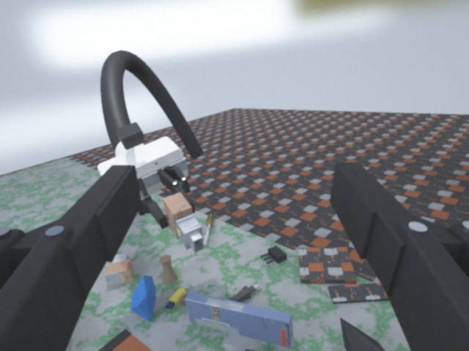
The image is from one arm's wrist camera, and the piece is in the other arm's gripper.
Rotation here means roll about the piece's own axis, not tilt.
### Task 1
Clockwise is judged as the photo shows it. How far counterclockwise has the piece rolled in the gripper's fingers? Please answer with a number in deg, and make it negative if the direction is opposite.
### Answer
-7.6
